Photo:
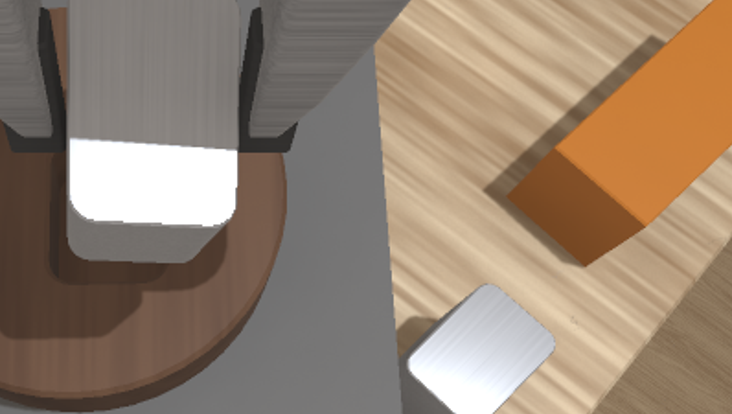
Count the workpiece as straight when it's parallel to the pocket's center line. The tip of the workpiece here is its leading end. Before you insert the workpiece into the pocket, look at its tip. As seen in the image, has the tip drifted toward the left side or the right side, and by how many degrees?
The left side, 7 degrees
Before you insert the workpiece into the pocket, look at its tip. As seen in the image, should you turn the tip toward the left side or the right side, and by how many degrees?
The right side, 7 degrees
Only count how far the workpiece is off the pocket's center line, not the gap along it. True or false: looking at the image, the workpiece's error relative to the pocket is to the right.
True
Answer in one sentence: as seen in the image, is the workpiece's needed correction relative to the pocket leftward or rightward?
Its needed correction is leftward.
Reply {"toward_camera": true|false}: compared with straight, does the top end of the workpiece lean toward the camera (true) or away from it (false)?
{"toward_camera": true}
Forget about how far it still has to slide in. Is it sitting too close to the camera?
Yes
